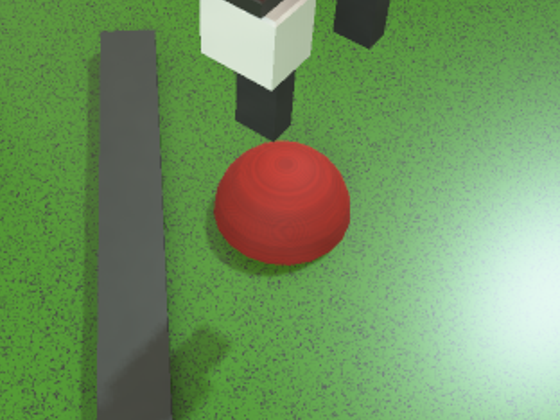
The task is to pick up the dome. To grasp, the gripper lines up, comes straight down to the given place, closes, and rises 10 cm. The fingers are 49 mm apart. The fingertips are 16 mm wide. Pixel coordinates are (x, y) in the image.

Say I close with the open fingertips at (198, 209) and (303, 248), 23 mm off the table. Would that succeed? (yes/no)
no
